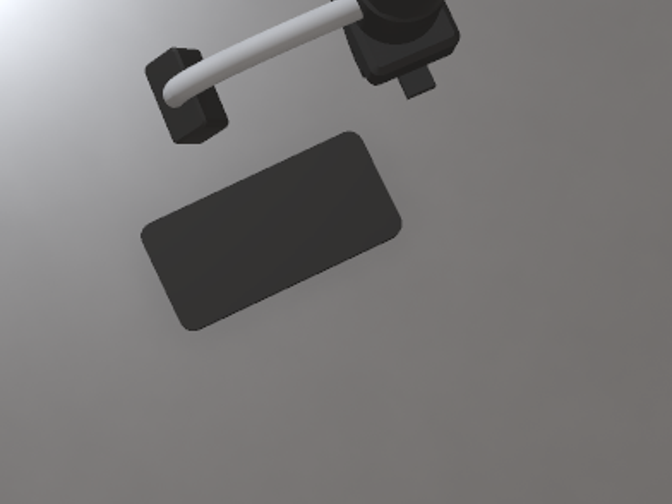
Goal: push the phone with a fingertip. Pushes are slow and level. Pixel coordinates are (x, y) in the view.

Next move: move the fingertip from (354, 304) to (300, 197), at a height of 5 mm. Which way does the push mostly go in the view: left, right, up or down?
up

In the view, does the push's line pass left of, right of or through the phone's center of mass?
Right of it

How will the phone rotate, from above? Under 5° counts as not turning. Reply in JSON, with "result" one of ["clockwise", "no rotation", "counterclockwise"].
{"result": "counterclockwise"}
